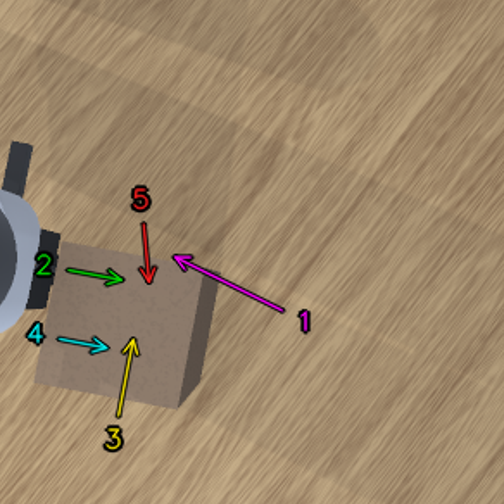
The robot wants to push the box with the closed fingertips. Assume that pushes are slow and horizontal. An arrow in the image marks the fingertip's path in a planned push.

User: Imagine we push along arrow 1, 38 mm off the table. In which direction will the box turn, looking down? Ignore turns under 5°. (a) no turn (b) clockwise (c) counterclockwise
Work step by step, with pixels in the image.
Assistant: The push goes from [282, 310] to [175, 257].
In the image, it goes mostly left.
The center of mass is at [139, 320]. Projected to the push's height, it's at [143, 319].
The push's line passes above the center of mass.
Pushing left, above the center of mass, turns it counterclockwise.
Answer: c
